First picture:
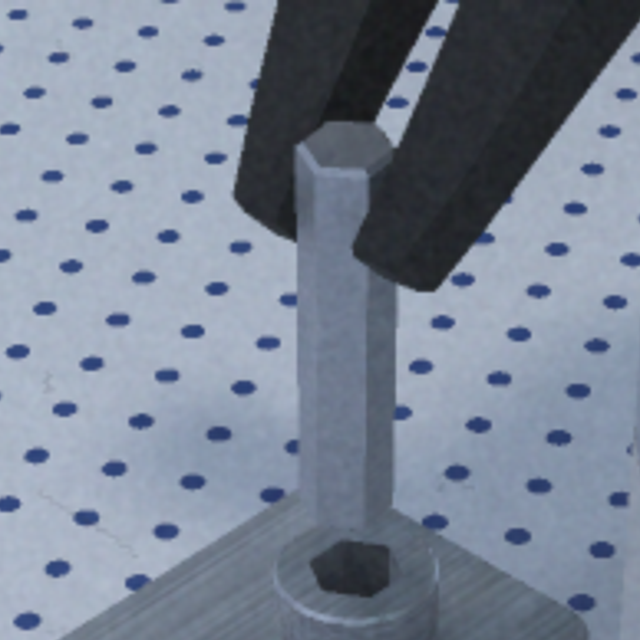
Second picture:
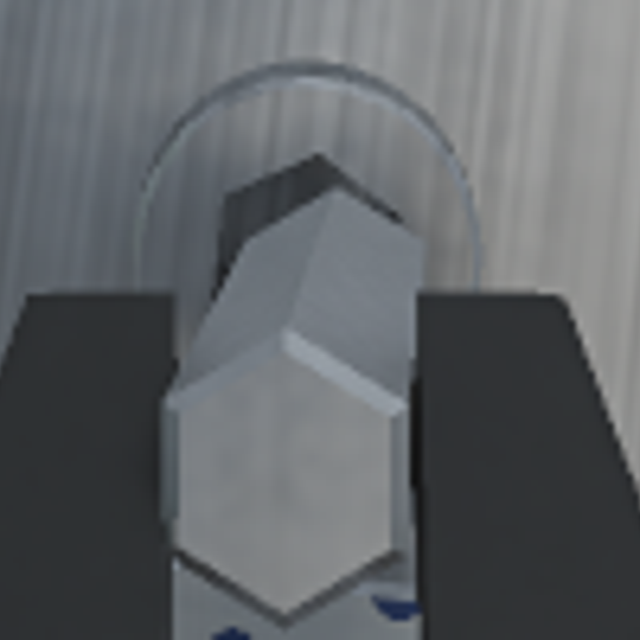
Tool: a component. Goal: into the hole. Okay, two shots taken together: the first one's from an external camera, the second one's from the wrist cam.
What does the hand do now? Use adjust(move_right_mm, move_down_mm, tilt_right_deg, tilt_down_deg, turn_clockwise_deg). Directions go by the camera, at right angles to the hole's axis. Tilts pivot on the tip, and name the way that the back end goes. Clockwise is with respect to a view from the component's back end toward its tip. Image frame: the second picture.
adjust(-1.2, -0.2, 3, 3, 7)
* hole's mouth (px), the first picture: (355, 568)
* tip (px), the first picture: (345, 505)
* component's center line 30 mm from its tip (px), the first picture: (347, 225)
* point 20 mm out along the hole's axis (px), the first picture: (354, 383)
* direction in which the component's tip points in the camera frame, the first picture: [0.03, 0.65, 0.76]
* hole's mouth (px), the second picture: (306, 260)
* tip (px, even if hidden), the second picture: (336, 294)
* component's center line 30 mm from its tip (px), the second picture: (298, 432)
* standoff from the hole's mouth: 0.0064 m
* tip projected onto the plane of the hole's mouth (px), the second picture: (334, 264)
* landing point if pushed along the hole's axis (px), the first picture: (346, 562)

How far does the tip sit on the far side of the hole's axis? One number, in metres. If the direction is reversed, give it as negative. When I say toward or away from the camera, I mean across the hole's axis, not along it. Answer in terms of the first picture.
+0.0009

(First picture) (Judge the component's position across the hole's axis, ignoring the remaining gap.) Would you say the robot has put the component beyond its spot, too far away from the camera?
Yes
